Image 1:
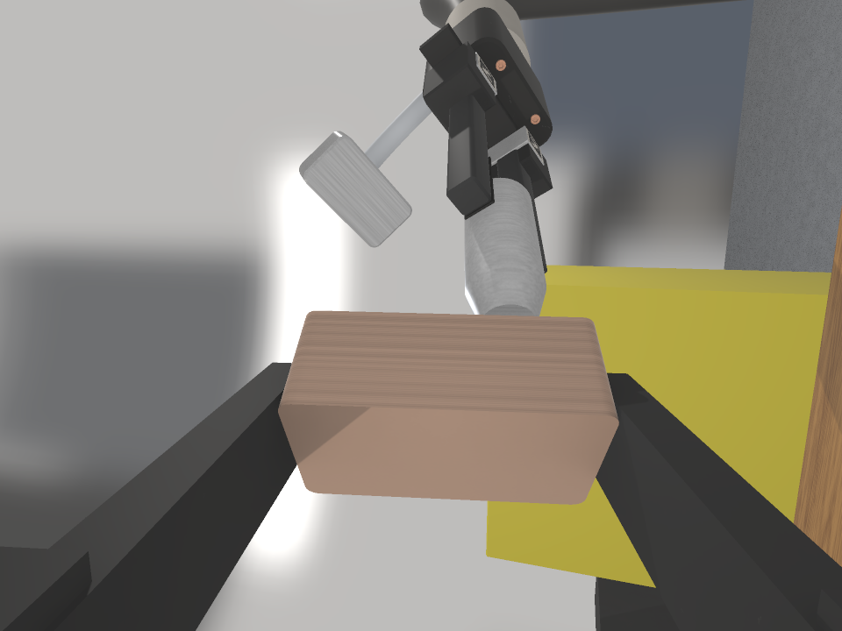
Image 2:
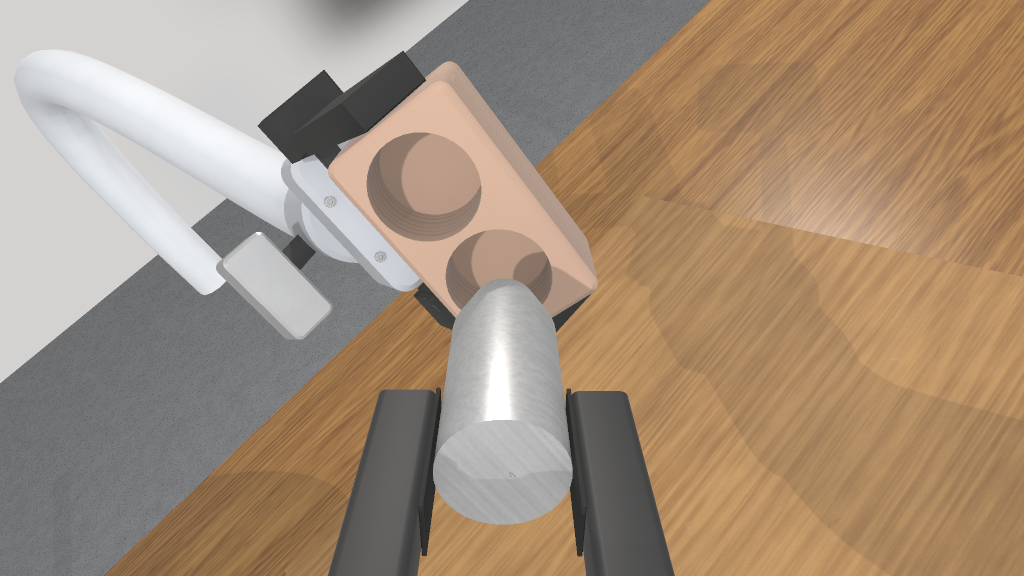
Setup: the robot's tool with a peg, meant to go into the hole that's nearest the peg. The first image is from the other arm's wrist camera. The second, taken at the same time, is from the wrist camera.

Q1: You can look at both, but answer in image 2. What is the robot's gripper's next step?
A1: It's lined up and straight, so slide it straight in.
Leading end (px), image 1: [508, 324]
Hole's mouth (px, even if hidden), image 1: [505, 358]
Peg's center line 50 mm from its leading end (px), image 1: [499, 231]
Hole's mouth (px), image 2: [499, 278]
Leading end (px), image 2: [504, 306]
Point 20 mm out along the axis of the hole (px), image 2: [497, 312]
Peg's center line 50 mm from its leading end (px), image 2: [503, 420]
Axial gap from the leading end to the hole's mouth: 15 mm
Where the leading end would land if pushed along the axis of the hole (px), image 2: [504, 282]
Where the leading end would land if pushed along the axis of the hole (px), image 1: [511, 360]
